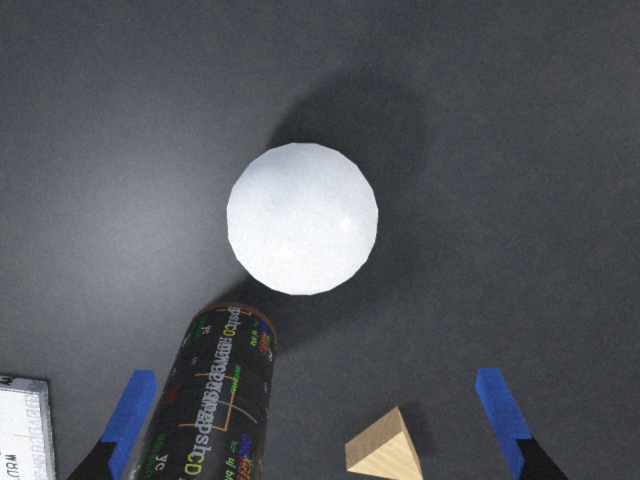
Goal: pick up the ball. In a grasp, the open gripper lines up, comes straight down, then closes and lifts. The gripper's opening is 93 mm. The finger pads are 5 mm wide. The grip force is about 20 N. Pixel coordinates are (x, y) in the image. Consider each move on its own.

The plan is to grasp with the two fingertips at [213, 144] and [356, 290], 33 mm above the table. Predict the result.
It's held firmly, and lifts cleanly.

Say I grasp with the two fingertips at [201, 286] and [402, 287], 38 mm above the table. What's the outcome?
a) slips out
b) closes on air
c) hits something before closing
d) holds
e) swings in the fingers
a

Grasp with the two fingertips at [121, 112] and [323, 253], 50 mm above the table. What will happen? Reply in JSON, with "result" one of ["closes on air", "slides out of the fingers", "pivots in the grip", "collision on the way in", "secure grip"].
{"result": "collision on the way in"}

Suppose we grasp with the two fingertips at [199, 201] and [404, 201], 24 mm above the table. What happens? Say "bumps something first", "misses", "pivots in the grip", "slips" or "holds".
holds
